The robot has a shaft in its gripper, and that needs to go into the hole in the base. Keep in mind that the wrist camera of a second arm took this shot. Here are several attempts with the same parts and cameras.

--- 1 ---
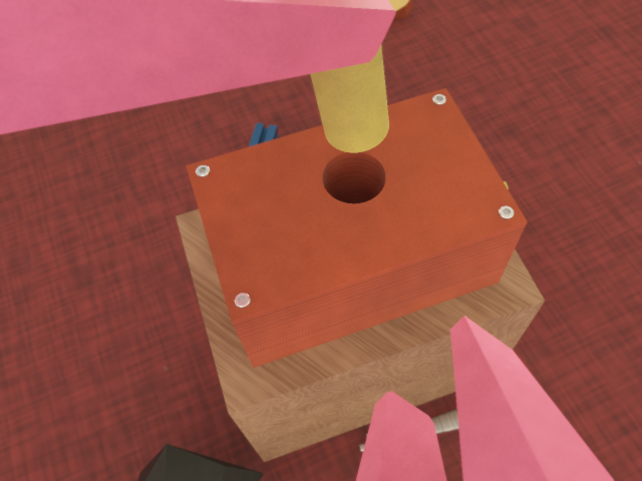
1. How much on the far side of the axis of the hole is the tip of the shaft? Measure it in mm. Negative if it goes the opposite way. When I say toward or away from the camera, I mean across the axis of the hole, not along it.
+5.9

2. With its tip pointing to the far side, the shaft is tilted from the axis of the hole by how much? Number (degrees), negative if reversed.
0

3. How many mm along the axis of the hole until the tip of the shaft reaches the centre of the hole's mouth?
21.6 mm

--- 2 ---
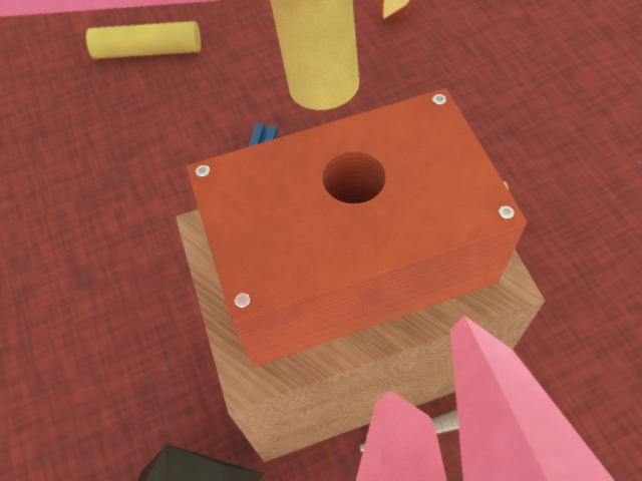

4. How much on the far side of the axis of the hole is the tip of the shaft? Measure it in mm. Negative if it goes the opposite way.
+7.4

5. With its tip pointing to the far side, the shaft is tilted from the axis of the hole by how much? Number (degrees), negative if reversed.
-4

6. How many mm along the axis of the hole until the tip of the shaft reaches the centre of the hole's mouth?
40.9 mm

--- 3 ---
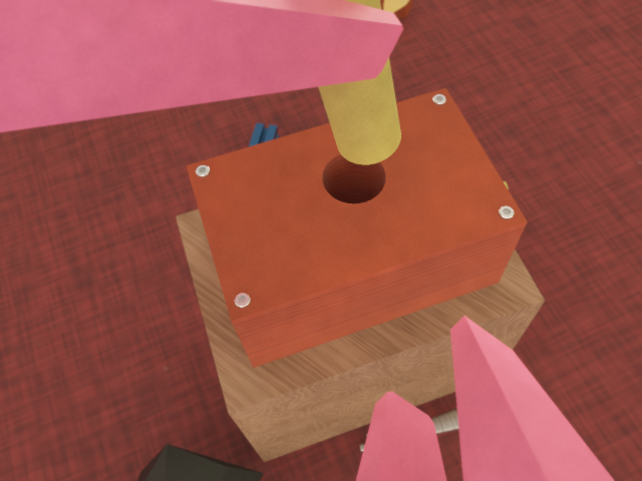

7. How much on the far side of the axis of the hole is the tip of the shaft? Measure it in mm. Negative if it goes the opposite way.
+2.6

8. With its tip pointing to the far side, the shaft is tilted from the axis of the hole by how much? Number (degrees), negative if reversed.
+2

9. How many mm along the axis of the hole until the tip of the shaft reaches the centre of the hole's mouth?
19.7 mm

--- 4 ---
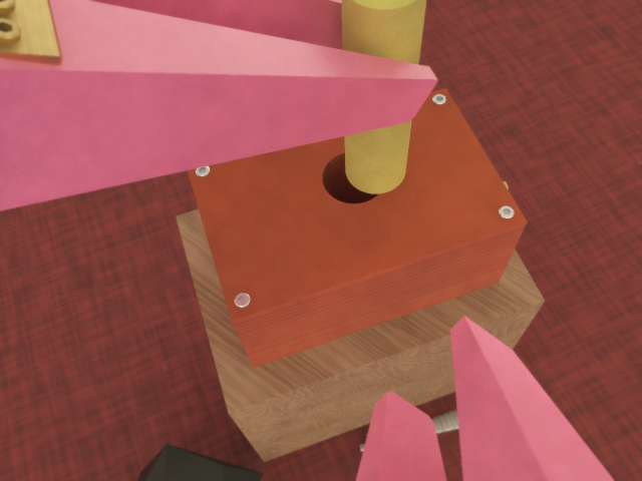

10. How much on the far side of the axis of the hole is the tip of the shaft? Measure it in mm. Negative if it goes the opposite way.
+3.7

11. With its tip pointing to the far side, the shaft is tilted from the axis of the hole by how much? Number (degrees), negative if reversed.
0

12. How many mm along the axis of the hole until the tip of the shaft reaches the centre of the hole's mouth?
0.2 mm

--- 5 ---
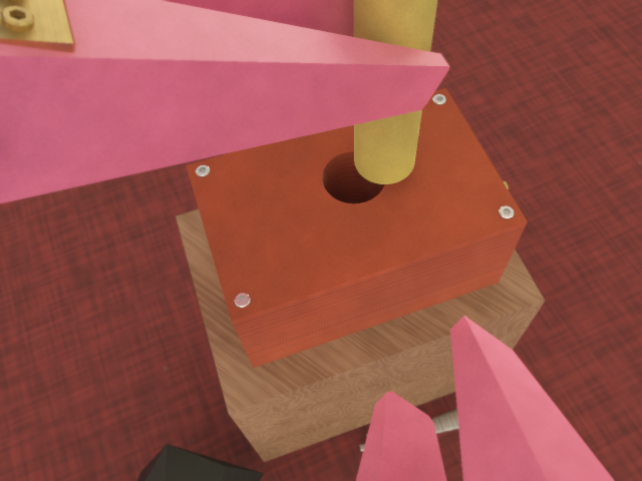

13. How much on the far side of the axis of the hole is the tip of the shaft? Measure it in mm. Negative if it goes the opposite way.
+6.4

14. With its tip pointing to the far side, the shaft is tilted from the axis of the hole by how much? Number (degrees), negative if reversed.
0

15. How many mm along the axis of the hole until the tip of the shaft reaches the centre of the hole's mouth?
2.6 mm

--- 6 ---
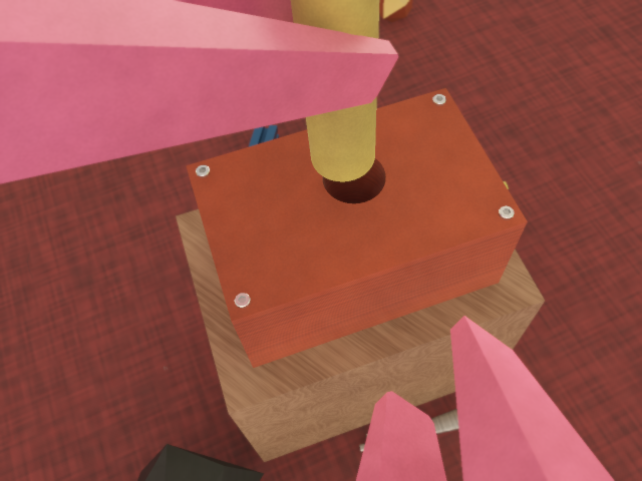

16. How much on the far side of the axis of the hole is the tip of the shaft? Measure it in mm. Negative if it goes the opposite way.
-1.2

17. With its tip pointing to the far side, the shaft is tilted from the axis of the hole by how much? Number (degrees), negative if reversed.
+2

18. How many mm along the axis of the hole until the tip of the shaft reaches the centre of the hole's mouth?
15.2 mm

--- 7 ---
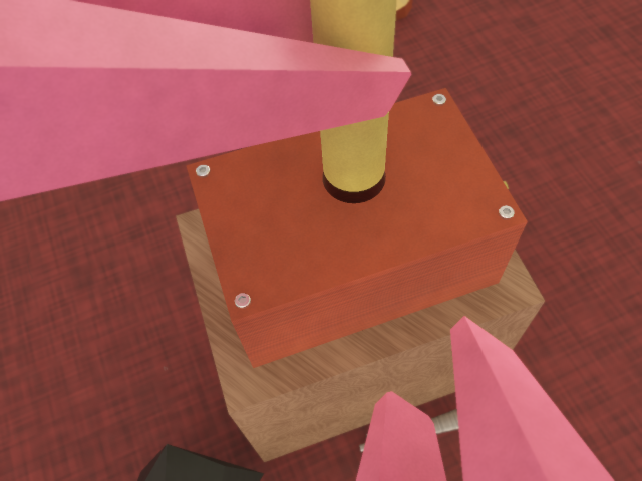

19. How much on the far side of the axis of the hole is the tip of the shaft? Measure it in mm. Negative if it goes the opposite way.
0.0

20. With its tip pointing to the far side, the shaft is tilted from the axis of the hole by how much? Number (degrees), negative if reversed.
0

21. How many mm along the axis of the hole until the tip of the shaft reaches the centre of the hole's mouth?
6.7 mm

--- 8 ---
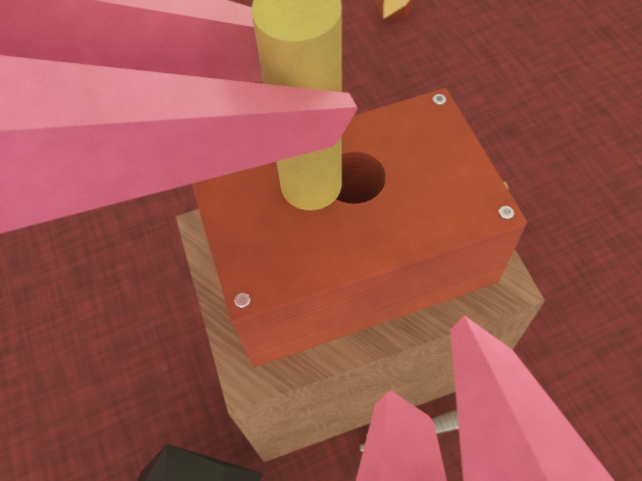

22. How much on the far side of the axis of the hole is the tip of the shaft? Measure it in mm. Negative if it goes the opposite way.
-2.4

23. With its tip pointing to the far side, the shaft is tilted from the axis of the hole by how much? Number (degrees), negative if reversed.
+3

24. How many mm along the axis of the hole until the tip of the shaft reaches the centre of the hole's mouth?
0.7 mm
